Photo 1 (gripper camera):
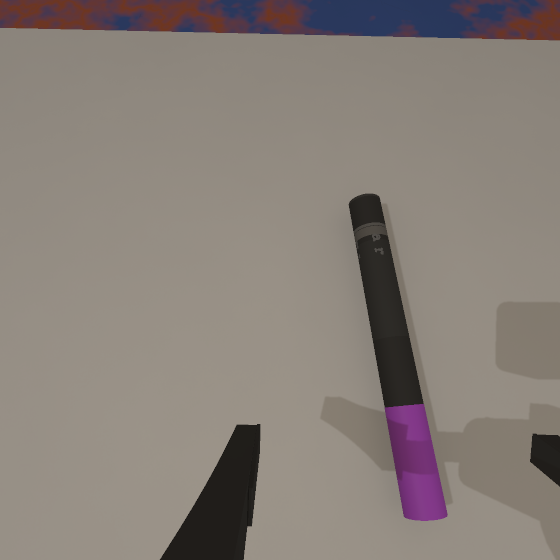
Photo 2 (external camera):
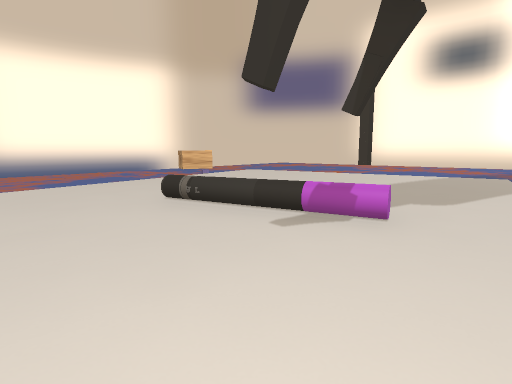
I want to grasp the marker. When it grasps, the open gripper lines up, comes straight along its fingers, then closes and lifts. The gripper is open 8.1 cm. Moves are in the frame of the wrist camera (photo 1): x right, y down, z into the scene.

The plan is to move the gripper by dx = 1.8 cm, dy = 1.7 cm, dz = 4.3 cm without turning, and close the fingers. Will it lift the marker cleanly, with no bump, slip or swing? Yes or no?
Yes

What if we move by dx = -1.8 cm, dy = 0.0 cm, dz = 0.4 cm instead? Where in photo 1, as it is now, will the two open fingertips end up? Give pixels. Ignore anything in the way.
[202, 432] and [462, 441]
